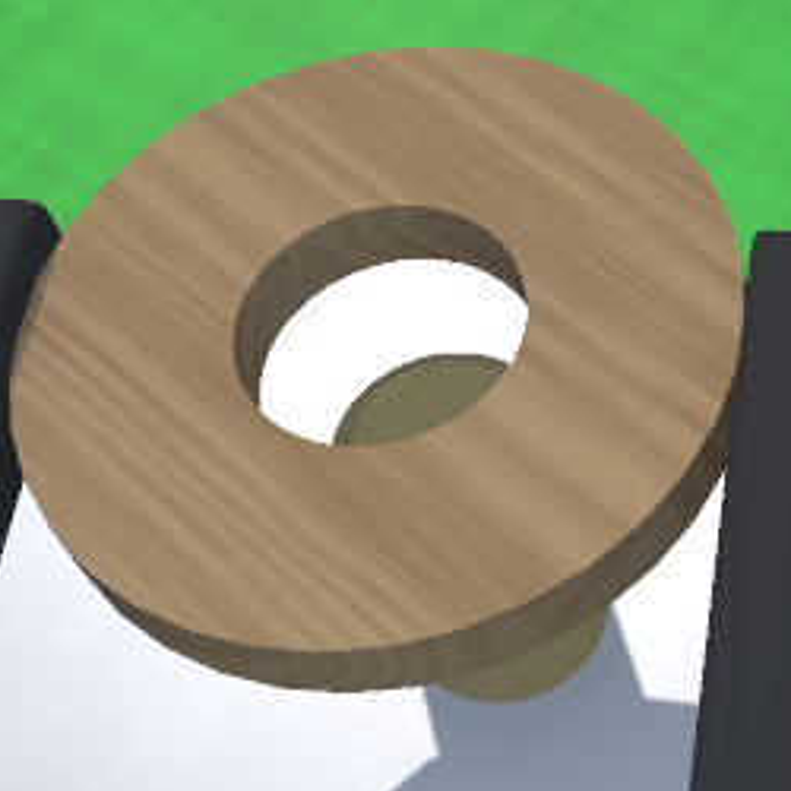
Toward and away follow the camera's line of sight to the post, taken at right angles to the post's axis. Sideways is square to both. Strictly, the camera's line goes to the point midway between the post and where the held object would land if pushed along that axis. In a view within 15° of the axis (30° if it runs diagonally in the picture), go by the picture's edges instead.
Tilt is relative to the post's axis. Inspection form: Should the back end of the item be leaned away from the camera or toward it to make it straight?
The back end should be leaned 2° toward the camera.
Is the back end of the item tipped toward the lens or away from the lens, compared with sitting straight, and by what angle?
Away from the lens, 2°
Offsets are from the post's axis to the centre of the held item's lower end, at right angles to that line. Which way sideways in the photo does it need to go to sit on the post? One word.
right
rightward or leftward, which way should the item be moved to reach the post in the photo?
rightward
